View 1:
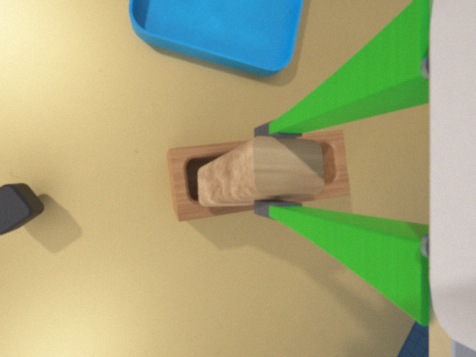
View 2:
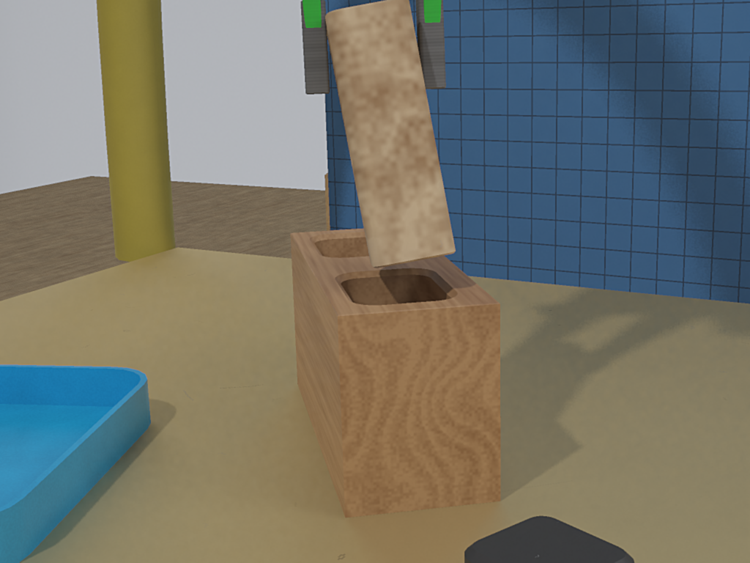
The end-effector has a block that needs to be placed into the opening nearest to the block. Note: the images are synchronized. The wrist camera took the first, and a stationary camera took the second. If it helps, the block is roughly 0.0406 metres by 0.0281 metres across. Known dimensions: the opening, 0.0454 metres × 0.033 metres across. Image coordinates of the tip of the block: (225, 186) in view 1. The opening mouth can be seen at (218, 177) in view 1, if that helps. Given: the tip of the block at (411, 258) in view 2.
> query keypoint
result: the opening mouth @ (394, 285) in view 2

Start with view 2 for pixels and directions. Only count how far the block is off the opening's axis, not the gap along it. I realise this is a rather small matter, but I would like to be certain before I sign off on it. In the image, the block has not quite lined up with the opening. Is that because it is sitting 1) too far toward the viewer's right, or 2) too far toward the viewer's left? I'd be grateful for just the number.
1

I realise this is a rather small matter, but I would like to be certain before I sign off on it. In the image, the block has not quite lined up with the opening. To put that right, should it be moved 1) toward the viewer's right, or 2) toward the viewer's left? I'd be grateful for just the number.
2

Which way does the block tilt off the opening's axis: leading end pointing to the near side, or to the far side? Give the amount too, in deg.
Near side, 9.8°

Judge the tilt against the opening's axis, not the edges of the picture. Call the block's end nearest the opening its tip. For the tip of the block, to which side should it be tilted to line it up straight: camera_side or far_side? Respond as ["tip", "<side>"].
["tip", "far_side"]

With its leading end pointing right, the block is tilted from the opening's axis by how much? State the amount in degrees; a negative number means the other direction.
9.4

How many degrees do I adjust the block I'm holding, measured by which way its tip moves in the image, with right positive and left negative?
-9.4°

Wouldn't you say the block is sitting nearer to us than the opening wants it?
No

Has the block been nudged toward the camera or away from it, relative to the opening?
Away from it

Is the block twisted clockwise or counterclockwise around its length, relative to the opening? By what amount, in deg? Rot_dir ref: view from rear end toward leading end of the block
Clockwise, 7.5°
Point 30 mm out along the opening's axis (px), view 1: (226, 177)
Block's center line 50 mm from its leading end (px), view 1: (257, 176)
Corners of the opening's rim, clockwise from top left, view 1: (184, 158), (245, 151), (250, 194), (190, 203)
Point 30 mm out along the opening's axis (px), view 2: (392, 199)
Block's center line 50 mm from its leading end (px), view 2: (384, 116)
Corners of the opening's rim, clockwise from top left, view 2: (337, 274), (426, 268), (457, 297), (358, 305)
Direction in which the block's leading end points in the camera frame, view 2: [0.19, 0.98, 0.06]
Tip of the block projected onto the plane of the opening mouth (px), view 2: (412, 282)
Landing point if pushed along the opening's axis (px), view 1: (223, 185)

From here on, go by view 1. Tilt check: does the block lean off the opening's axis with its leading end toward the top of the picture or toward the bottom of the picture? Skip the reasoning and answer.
Down

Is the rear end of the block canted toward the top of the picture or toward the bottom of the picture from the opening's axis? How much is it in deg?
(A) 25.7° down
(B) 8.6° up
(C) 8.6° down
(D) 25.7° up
B
